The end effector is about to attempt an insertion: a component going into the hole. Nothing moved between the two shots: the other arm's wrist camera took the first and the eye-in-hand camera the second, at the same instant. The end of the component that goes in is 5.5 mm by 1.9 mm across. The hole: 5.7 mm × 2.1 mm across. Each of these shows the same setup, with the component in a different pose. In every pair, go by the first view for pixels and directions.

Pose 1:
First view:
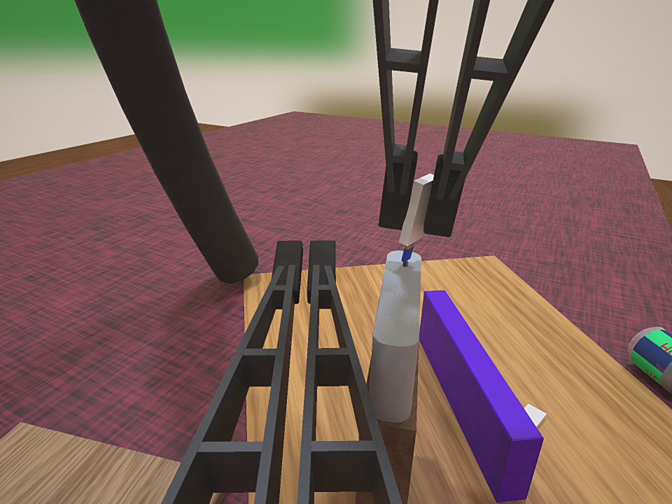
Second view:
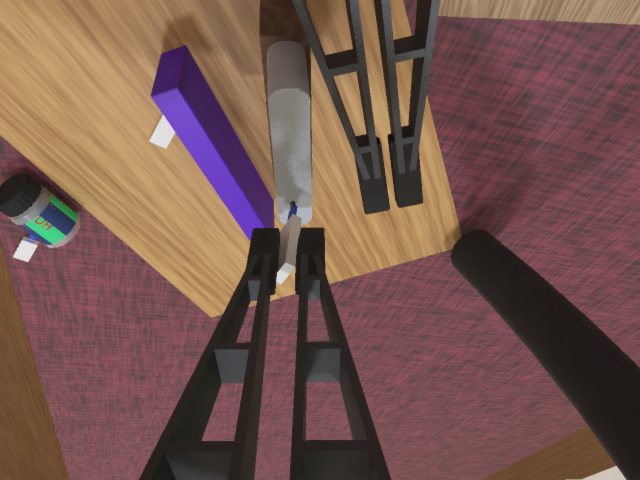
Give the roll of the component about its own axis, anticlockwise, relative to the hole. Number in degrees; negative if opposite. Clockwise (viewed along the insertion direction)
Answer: -29.8
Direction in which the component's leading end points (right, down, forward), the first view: [-0.13, 0.83, 0.54]

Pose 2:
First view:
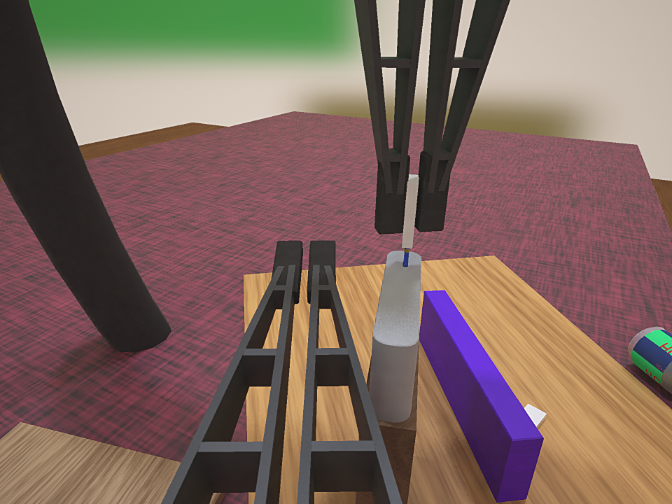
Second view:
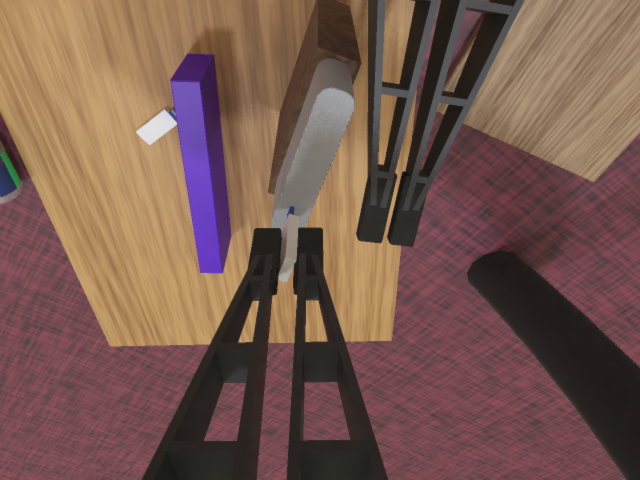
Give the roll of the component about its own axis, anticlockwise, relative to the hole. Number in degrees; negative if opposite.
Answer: 0.0
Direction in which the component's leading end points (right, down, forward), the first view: [-0.01, 0.90, 0.43]

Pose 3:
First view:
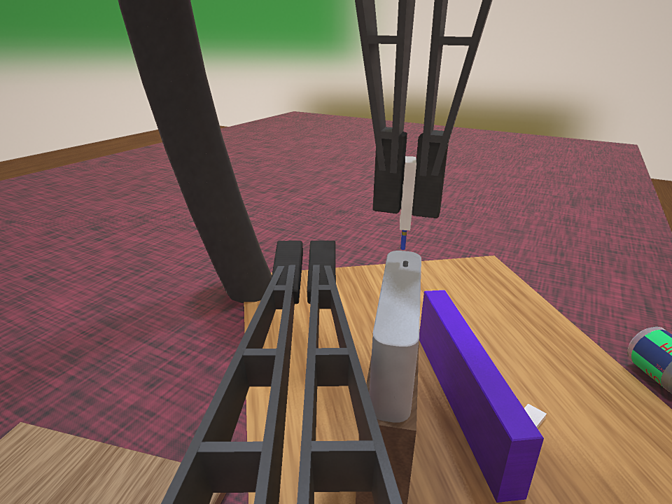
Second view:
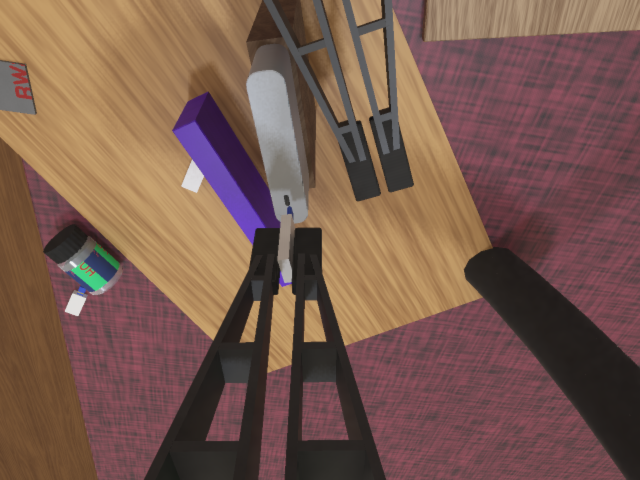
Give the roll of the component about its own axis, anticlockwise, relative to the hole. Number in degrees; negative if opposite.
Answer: 2.6
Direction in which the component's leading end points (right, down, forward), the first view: [-0.02, 0.92, 0.40]

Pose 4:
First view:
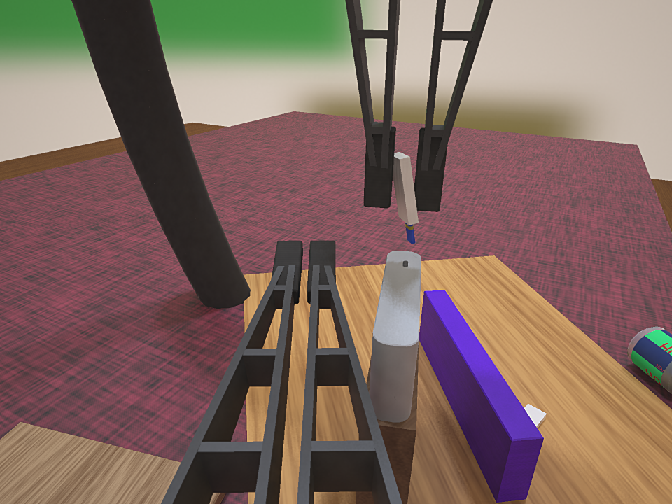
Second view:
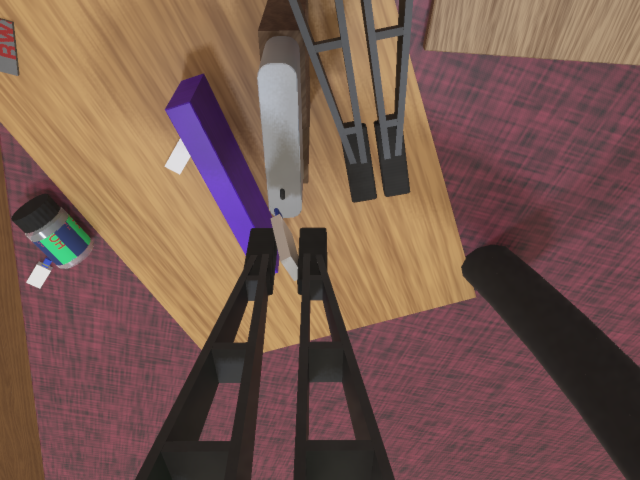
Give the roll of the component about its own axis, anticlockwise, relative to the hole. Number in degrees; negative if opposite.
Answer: 22.8
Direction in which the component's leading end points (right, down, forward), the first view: [0.19, 0.90, 0.40]

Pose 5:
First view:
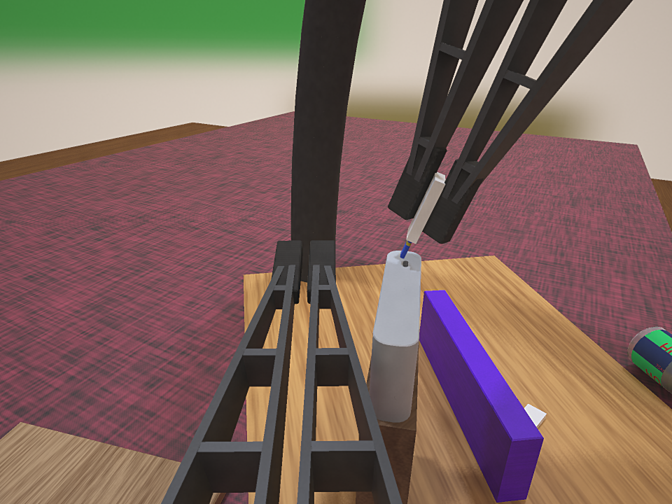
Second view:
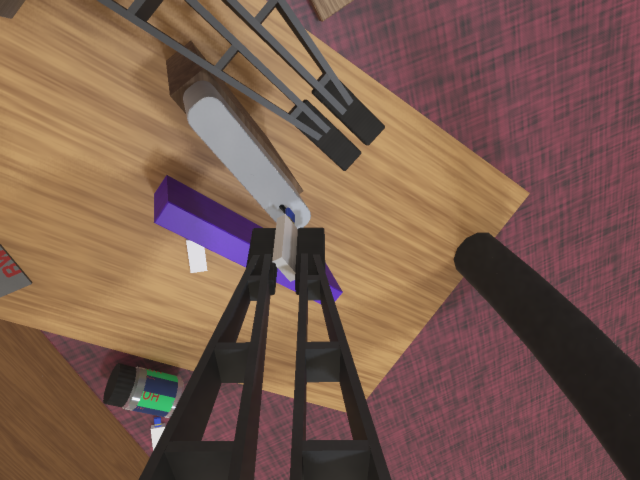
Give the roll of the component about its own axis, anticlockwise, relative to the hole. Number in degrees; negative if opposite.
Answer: -1.3
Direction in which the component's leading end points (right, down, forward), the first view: [-0.33, 0.82, 0.48]
